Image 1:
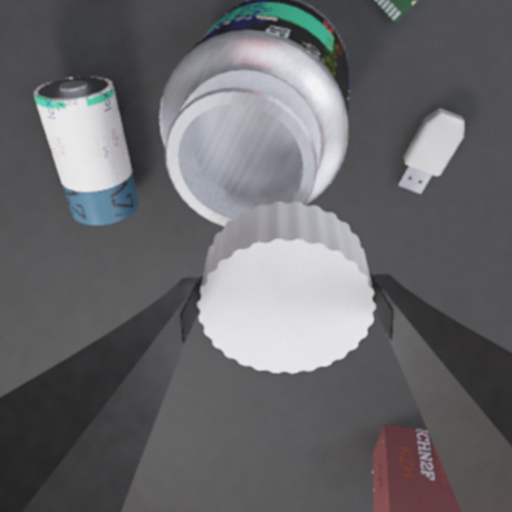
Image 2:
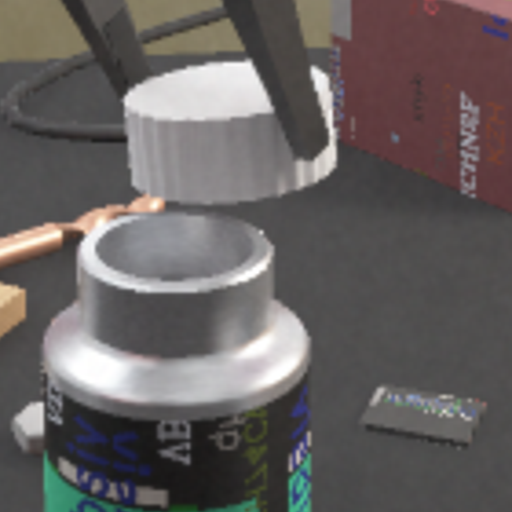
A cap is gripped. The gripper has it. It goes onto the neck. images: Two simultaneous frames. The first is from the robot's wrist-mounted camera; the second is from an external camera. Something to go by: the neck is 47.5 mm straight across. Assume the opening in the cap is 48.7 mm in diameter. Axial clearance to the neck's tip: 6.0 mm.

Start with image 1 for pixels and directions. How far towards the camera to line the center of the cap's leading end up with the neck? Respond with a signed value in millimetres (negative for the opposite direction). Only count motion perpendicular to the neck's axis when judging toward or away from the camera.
30.5

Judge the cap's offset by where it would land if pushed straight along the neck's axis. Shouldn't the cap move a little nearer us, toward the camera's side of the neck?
Yes

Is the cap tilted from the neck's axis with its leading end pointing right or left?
Left

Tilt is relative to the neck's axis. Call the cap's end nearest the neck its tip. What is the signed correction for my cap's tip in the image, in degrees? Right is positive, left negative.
6°

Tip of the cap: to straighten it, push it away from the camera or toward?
Toward

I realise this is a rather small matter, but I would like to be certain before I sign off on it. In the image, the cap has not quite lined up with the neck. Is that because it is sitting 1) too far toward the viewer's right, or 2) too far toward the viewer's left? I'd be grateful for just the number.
1
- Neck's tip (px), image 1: (240, 166)
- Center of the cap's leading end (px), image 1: (285, 271)
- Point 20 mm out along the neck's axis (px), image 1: (227, 199)
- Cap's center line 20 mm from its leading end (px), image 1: (286, 310)
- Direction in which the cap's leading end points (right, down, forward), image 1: [0.00, -0.60, 0.80]
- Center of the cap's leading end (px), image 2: (234, 168)
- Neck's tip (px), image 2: (174, 246)
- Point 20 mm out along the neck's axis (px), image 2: (174, 167)
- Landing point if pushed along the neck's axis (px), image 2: (234, 190)
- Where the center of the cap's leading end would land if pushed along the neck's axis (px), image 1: (287, 261)

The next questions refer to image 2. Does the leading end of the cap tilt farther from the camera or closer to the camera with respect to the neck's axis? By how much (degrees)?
Closer, 4°

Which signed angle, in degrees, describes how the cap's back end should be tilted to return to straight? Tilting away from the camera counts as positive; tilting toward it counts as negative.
-4°
